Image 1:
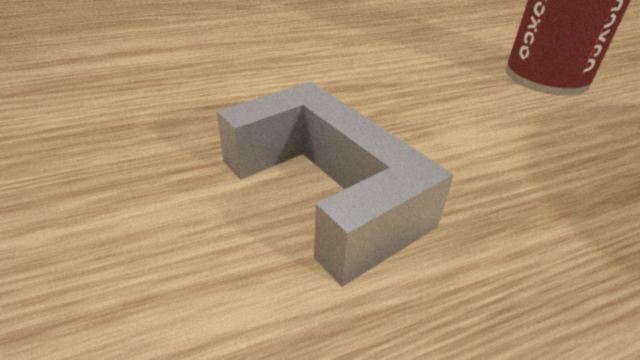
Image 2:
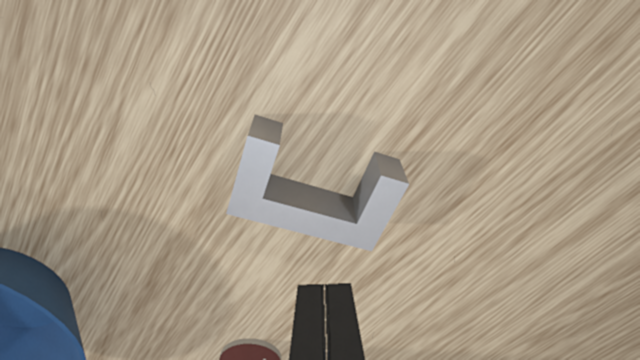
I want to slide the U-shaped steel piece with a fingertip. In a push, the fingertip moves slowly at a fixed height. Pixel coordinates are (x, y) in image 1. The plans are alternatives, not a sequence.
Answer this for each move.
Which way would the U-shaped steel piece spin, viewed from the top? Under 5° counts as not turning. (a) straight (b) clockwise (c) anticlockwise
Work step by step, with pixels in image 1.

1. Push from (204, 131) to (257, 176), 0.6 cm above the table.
Center of mass: (335, 162)
Looking along the push, its line passes 2.6 cm right of the center of mass.
Pushing on the right turns it counterclockwise.
Answer: c

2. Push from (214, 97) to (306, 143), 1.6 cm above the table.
Center of mass: (335, 162)
Looking along the push, its line passes 0.1 cm left of the center of mass.
That leaves almost no lever to turn it.
Answer: a

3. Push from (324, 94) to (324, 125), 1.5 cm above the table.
Center of mass: (335, 162)
Looking along the push, its line passes 0.5 cm right of the center of mass.
Pushing on the right turns it counterclockwise.
Answer: c

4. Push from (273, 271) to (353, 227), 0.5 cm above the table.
Center of mass: (335, 162)
Looking along the push, its line passes 2.8 cm right of the center of mass.
Pushing on the right turns it counterclockwise.
Answer: c

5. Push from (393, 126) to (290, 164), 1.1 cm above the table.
Center of mass: (335, 162)
Looking along the push, its line passes 1.2 cm right of the center of mass.
Pushing on the right turns it counterclockwise.
Answer: c
